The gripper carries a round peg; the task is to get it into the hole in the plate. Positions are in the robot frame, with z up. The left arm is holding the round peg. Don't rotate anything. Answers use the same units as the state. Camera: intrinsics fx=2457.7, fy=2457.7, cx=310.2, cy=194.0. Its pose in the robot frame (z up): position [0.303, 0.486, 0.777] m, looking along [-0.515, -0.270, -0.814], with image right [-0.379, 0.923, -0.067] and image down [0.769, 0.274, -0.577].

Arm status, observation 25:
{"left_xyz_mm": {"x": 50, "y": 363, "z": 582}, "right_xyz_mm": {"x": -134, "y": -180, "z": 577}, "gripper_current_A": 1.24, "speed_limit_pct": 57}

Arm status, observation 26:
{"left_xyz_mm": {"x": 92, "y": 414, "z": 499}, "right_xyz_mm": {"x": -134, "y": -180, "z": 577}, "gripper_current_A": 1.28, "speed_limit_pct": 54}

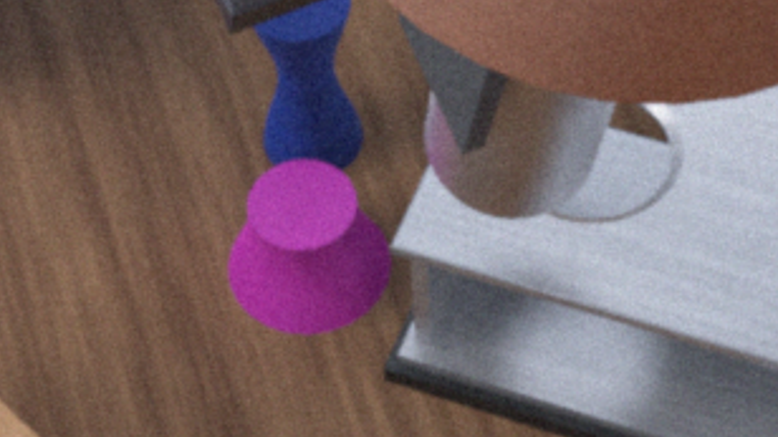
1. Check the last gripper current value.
1.28 A
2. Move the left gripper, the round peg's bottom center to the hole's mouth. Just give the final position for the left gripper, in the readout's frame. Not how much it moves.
{"x": 71, "y": 421, "z": 473}
